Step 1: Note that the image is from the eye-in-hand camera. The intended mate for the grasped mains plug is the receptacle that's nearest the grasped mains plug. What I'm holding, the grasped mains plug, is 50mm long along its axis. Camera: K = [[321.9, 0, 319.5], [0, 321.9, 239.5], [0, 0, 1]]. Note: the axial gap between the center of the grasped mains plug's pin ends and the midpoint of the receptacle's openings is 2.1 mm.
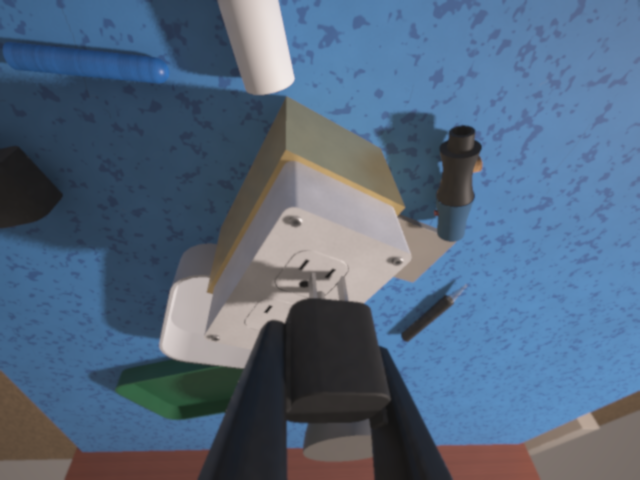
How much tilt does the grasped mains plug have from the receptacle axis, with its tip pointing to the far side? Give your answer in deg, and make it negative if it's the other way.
-2
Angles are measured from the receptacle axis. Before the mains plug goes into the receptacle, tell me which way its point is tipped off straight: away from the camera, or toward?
Toward
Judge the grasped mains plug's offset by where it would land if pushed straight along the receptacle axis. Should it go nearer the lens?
Yes
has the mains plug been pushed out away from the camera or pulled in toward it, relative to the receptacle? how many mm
pushed out away from the camera, 4.3 mm
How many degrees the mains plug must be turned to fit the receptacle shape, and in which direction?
15° clockwise
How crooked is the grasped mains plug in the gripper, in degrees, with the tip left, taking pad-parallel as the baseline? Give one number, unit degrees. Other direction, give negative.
1
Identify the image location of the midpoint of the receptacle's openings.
[311, 276]
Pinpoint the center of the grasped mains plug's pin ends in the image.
[323, 285]
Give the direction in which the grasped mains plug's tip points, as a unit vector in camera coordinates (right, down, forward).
[-0.08, -0.71, 0.69]
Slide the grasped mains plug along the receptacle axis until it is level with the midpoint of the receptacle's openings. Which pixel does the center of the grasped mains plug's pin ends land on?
[322, 281]
